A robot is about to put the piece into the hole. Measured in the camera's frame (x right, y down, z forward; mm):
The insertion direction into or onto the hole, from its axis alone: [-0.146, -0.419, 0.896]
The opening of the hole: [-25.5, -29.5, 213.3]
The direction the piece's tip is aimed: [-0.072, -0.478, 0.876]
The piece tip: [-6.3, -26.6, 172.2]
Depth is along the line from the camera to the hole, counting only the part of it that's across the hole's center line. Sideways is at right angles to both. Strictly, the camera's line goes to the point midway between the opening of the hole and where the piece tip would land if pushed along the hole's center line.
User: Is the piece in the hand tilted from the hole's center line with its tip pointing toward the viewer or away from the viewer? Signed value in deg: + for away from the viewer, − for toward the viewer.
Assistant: -3

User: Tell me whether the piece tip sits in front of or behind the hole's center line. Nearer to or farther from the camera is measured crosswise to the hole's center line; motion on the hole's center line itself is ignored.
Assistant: In front

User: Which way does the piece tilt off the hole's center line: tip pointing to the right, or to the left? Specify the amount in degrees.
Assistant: Right, 5°

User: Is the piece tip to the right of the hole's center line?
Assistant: Yes
